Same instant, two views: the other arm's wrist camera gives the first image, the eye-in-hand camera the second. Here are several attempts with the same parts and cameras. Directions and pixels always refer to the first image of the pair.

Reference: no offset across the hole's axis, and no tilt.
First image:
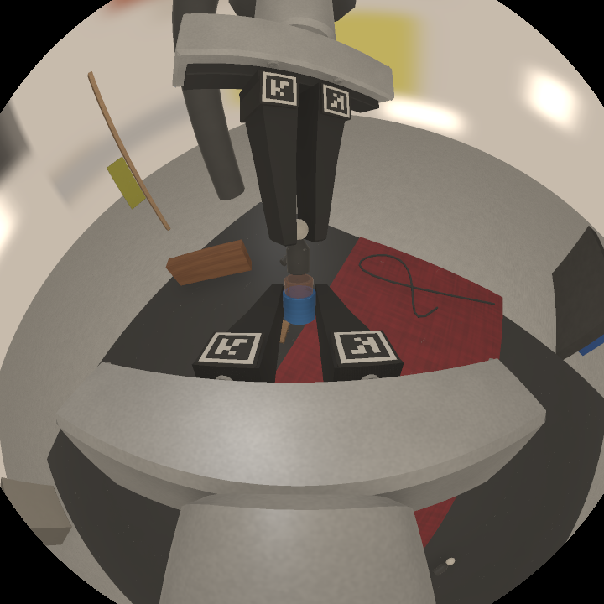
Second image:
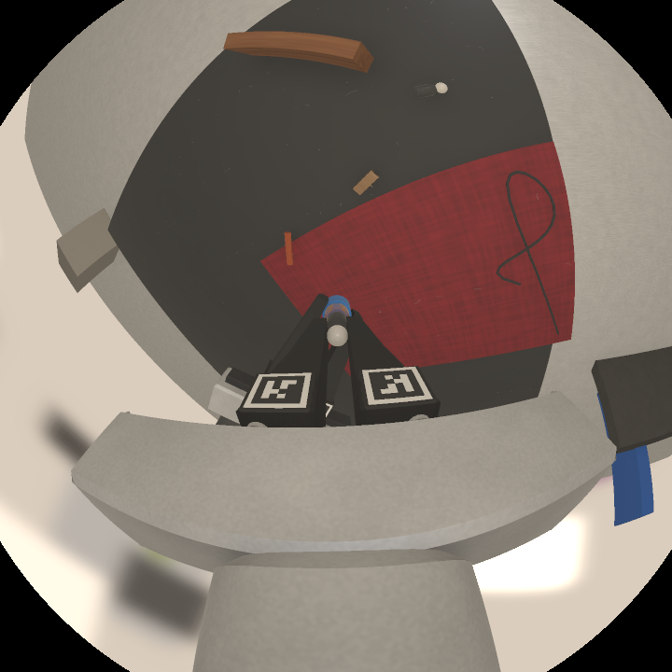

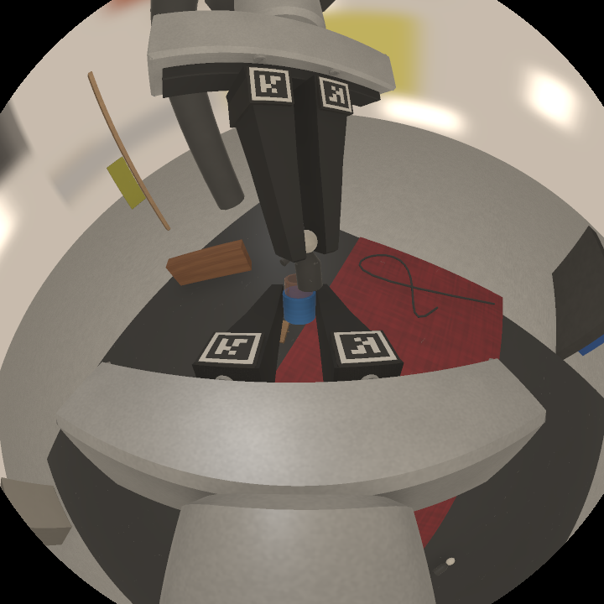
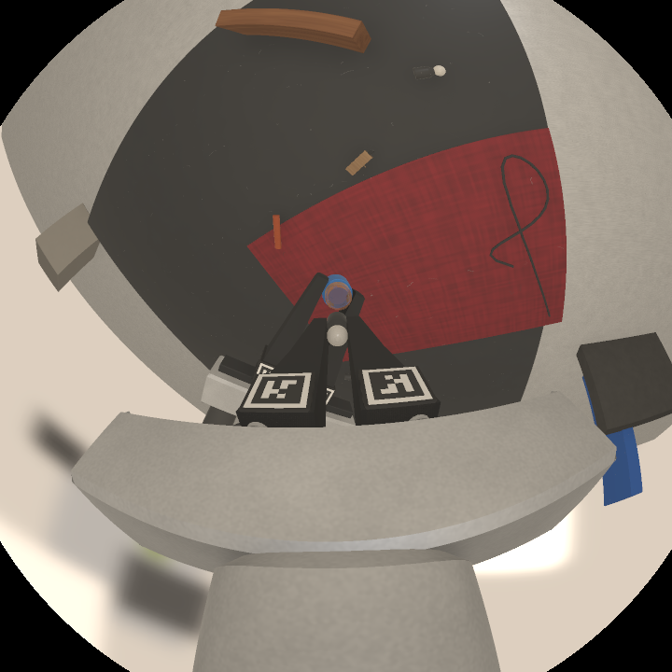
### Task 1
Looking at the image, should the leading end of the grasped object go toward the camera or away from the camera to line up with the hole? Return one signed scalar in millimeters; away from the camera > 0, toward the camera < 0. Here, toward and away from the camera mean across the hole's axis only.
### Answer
+12.9

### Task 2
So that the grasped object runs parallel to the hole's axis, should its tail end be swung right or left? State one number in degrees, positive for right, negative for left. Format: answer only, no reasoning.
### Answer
+5

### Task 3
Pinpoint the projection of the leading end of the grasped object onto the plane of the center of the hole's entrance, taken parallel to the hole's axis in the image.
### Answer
[310, 288]

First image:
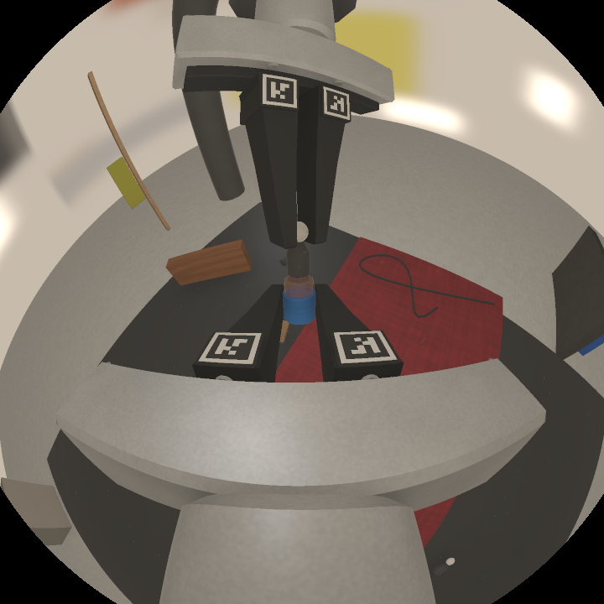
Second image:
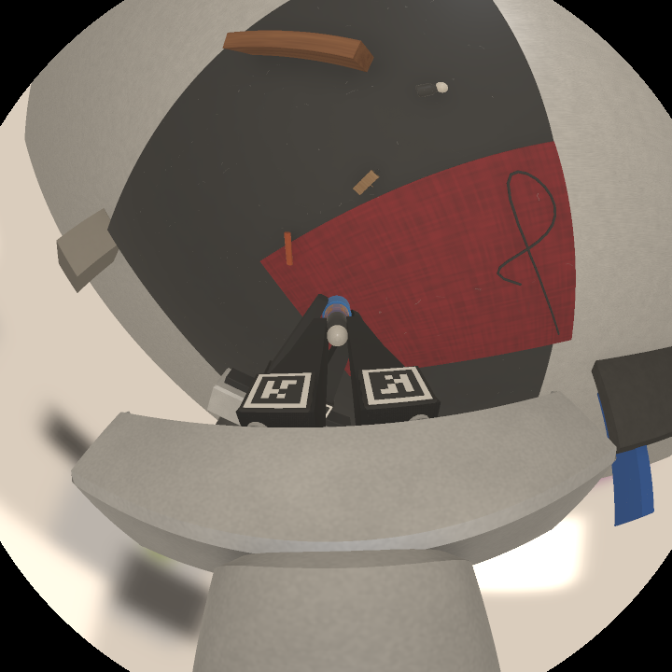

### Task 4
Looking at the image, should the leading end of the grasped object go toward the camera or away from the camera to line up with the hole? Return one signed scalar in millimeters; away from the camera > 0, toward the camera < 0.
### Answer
0.0

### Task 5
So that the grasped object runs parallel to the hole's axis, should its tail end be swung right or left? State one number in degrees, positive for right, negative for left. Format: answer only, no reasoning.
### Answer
0

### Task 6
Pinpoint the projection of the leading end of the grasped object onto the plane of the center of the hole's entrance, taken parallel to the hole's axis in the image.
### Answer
[298, 278]
